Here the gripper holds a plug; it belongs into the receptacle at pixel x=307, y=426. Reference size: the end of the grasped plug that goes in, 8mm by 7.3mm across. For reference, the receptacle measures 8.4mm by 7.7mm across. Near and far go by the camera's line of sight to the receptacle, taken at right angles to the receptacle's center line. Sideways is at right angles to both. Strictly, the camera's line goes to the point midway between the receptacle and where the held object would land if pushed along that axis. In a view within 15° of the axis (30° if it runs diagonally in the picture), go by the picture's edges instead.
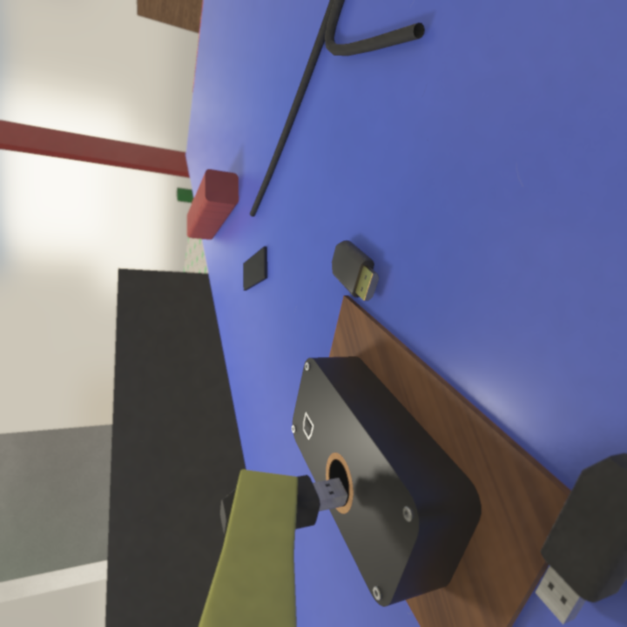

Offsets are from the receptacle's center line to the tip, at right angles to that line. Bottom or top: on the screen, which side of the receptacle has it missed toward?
bottom
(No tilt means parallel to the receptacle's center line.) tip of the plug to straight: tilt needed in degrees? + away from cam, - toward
+2.5°
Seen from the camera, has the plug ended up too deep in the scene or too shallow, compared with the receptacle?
Too shallow
